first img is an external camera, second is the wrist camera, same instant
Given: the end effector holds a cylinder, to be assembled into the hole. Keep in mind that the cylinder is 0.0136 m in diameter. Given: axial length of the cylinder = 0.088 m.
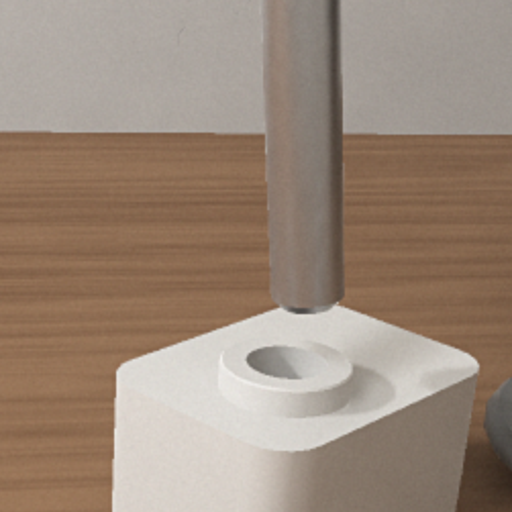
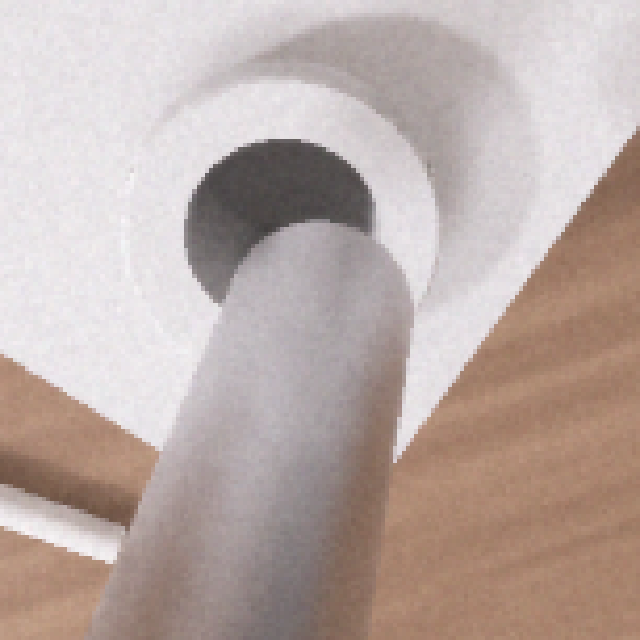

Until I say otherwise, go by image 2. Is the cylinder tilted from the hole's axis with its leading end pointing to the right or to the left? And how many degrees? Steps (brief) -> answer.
Leading end at (323, 302)
30 mm back along its center line: (276, 472)
If it were straight, that would be at (336, 476)
The difference has a component of 59.2 px to the left
At about 16.78 px/mm, that's 59.2 / 16.78 = 3.5 mm
Its rear end leans asin(3.5 / 30) = 7° that way, so its leading end points to the right
=> Right, 7 degrees
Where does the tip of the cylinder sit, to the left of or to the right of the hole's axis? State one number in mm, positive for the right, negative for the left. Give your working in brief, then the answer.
Leading end at (323, 302), hole at (282, 234)
Gap along the axis ≈ 12.4 mm
Pushed straight in, it lands at (319, 248)
Its miss has a component of 36.6 px to the right
Scale that way ≈ 12.54 px/mm
Offset = 36.6 / 12.54 = 2.9 mm
=> 2.9
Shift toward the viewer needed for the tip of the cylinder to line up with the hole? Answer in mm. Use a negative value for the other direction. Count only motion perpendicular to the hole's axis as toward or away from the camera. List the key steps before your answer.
Image 2: leading end at (323, 302), hole at (282, 234)
Image 1: leading end at (307, 305), hole at (286, 362)
Let g be the gap along the axis, d the offset away from image 2's camera, and s the offset to the right in image 2
s ≈ 2.9 mm
In image 2 it looks 5.0 mm out along the axis: 0.31 g + 0.95 d - 0.03 s = 5.0
In image 1 it looks 10.8 mm out along the axis: 0.92 g - 0.39 d - 0.01 s = 10.8
Solving: g = 12.3 mm, d = 1.3 mm
=> 1.3
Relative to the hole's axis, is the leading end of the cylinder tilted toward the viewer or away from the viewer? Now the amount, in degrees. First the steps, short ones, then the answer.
If it were straight, the cylinder would be seen about 20° from end-on
It's seen about 20° from end-on
Its rear end leans 20 - 20 = 0°
=> 0 degrees
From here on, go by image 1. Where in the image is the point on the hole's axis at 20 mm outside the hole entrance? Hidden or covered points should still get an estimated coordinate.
(296, 262)
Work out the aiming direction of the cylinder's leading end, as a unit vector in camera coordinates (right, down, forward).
[0.07, 0.89, 0.45]
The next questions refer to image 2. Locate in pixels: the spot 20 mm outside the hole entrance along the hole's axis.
(283, 323)
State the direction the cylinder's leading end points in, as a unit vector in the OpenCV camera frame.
[0.10, -0.21, 0.97]
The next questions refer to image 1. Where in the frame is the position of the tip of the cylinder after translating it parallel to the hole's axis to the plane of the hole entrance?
(301, 366)
